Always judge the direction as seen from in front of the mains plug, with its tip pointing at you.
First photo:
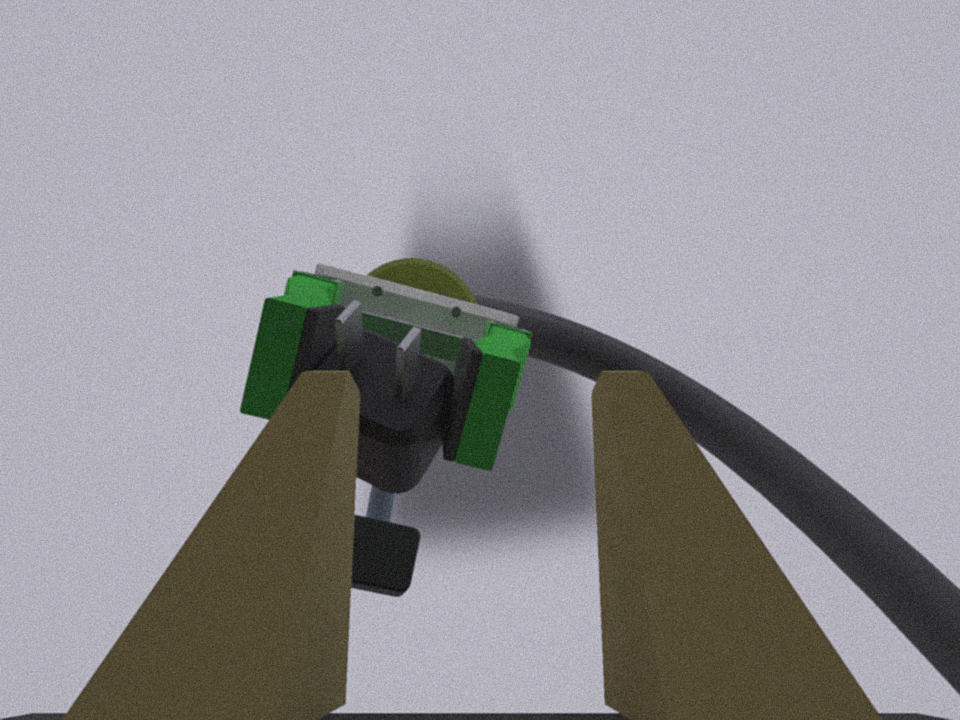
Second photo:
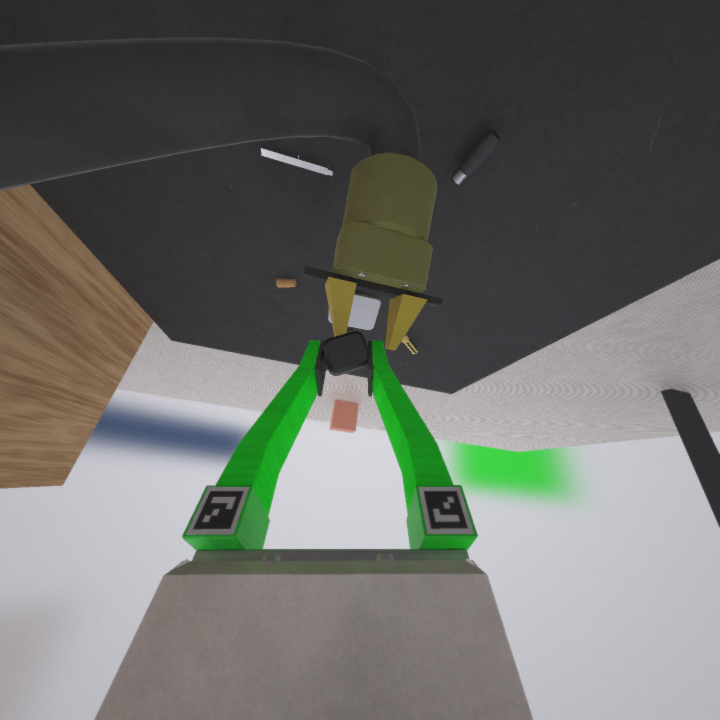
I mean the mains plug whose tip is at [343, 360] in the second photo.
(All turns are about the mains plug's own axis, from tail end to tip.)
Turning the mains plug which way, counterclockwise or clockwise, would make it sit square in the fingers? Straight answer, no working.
counterclockwise
